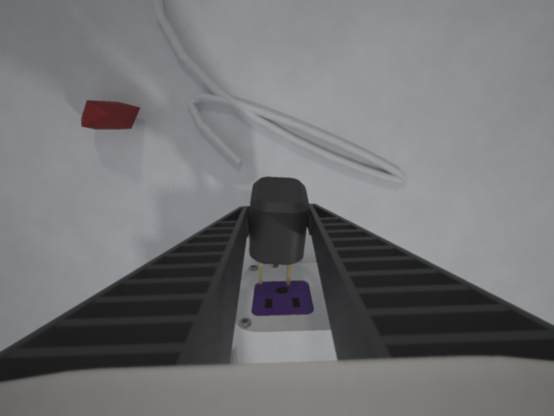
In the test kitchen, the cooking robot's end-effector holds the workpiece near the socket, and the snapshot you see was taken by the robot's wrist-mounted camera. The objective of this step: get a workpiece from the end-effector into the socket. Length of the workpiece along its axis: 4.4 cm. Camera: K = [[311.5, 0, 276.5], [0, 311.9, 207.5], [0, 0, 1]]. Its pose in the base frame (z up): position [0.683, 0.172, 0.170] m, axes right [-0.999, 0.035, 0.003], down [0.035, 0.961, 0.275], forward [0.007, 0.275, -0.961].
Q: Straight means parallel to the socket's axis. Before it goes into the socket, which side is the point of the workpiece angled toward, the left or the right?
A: It's angled toward the left.
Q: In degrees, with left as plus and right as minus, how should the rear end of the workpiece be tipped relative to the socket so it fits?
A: +5.1°
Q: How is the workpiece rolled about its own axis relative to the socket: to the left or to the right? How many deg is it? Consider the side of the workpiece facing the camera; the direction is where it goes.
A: Right, 0.3°
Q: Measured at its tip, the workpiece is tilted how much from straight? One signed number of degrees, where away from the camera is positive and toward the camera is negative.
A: +11.7°
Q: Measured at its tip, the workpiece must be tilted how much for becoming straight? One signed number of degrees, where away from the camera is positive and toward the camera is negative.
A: -11.7°
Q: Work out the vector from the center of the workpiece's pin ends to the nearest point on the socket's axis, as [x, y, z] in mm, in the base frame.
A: [-3.4, 0.0, 2.2]
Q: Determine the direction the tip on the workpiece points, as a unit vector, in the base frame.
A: [0.09, 0.98, -0.20]
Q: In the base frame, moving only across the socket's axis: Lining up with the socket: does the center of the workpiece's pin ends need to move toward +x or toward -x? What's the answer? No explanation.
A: -x
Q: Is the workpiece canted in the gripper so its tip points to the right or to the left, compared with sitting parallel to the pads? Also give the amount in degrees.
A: Left, 5.2°
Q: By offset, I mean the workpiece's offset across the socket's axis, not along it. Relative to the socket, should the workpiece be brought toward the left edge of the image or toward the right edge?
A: It should be brought toward the right edge.
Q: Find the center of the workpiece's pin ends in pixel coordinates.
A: [274, 273]
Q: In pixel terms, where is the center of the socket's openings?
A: [282, 296]
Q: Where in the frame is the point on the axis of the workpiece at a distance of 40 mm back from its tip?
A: [279, 197]
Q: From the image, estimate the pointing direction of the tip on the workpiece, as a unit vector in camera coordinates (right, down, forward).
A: [-0.06, 0.88, 0.46]
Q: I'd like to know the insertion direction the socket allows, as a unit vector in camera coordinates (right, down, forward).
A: [0.04, 0.96, 0.27]
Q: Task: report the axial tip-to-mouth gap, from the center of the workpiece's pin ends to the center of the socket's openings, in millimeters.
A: 11.2 mm
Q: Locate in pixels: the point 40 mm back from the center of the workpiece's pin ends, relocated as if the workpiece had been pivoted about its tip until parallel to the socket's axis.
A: [270, 191]
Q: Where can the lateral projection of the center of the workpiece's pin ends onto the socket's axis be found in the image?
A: [281, 275]
